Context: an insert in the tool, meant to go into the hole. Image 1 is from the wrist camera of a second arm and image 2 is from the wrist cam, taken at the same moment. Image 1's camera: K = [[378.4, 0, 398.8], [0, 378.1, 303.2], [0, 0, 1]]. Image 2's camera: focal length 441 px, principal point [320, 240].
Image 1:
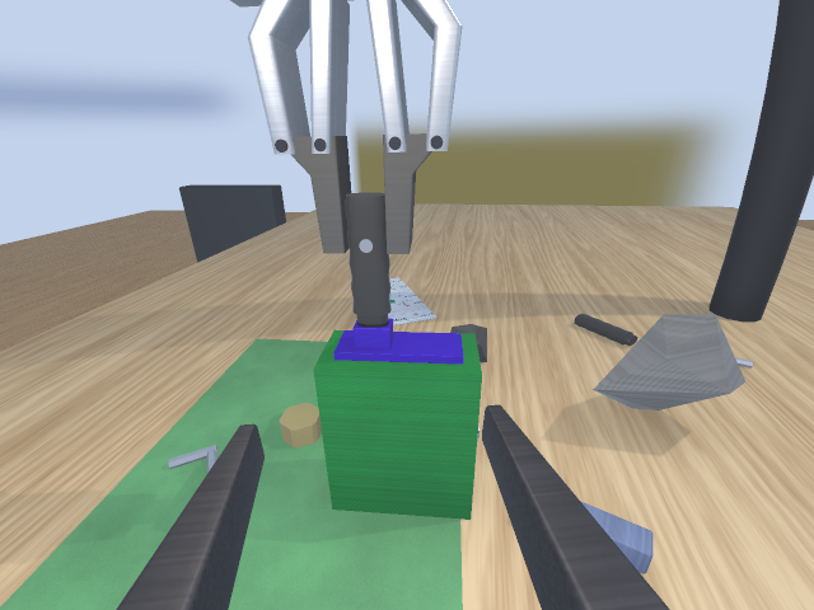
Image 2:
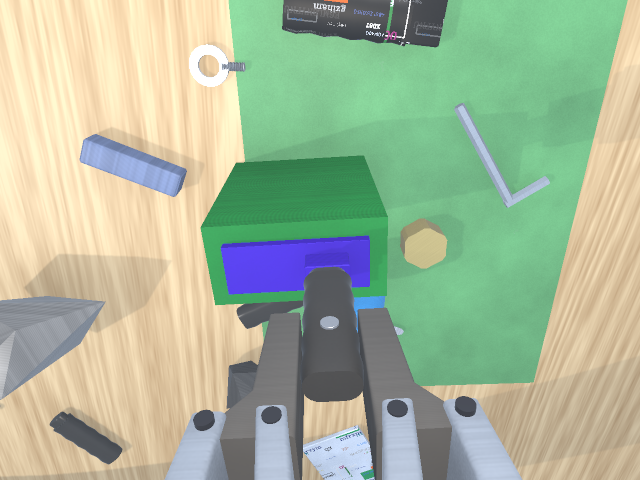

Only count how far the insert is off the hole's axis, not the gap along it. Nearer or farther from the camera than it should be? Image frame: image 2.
nearer

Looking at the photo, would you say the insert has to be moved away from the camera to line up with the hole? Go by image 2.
Yes
